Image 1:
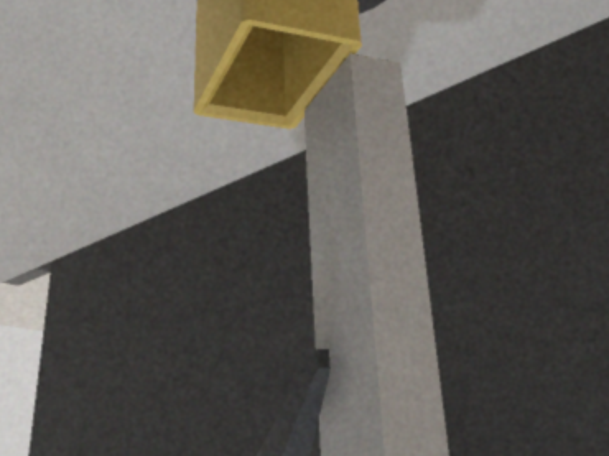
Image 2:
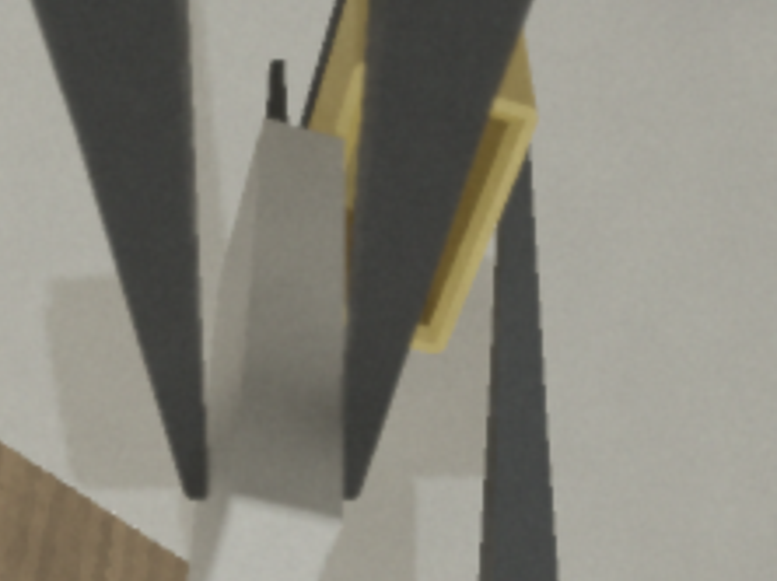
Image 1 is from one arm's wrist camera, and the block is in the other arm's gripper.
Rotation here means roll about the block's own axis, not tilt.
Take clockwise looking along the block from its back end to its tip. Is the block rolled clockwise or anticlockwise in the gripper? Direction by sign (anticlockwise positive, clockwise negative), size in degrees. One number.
-15

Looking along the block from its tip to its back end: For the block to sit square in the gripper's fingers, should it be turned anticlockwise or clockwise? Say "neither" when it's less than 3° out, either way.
Clockwise
